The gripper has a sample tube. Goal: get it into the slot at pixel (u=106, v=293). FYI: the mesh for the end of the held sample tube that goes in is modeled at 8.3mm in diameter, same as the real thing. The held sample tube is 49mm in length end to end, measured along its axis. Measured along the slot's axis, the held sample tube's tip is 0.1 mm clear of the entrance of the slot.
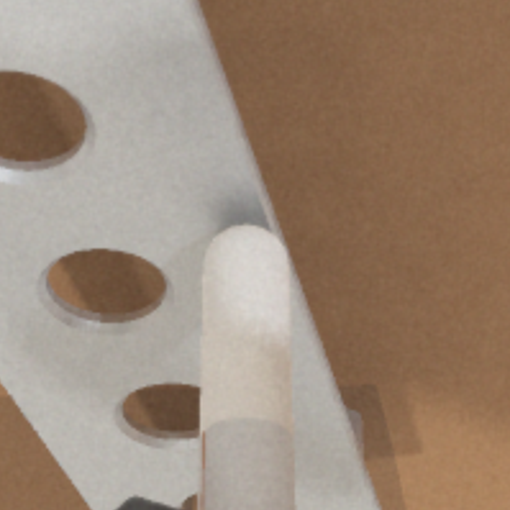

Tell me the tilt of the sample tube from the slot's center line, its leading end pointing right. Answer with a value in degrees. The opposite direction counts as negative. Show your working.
Leading end at (246, 236)
30 mm back along its center line: (246, 501)
If it were straight, that would be at (246, 501)
The difference has a component of 0.0 px right
At about 11.65 px/mm, that's 0.0 / 11.65 = 0.0 mm
Its back end leans asin(0.0 / 30) = 0° that way
Answer: 0
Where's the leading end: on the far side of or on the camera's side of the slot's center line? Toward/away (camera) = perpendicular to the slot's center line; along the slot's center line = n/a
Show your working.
Leading end at (246, 236), slot at (106, 293)
Gap along the axis ≈ 0.1 mm
Pushed straight in, it lands at (246, 234)
Its miss has a component of 65.3 px towards the camera
Scale that way ≈ 6.43 px/mm
Offset = 65.3 / 6.43 = 10.2 mm
Answer: Camera's side
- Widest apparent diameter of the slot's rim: 121 px
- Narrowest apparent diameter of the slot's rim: 74 px
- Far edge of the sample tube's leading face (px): (245, 248)
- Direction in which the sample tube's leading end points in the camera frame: [-0.04, -0.83, 0.55]
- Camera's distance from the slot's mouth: 14.7 cm
